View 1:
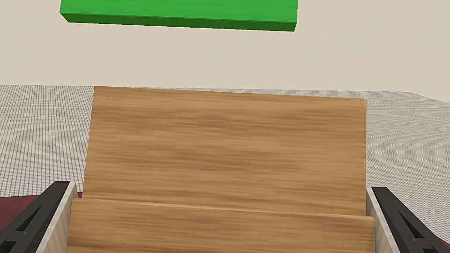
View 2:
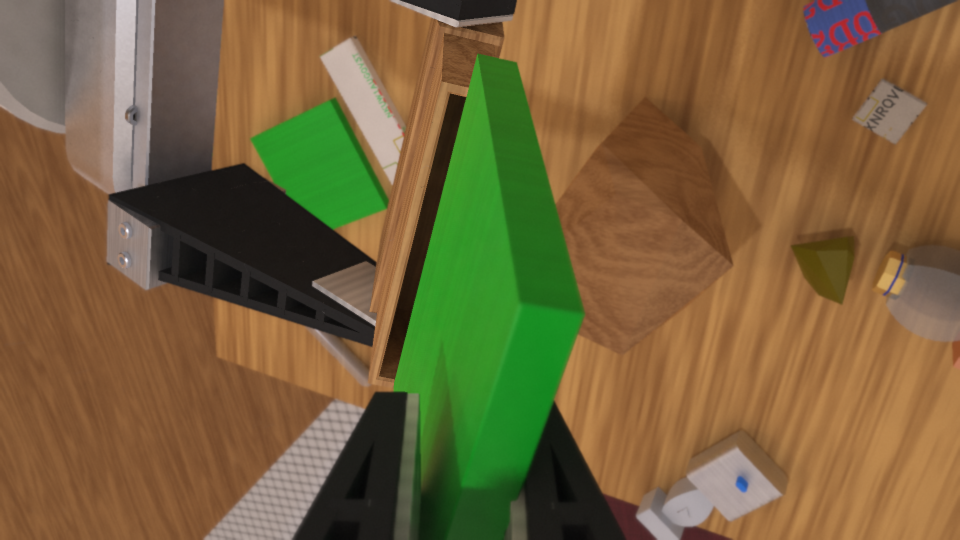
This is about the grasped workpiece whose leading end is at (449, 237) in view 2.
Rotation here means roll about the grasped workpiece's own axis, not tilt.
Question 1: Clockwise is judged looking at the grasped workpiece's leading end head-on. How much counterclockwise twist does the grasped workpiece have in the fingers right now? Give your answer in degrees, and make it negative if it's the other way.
13

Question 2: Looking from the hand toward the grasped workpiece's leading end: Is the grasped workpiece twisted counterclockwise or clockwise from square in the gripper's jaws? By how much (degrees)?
Clockwise, 13°

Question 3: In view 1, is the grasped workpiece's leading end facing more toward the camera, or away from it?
Toward
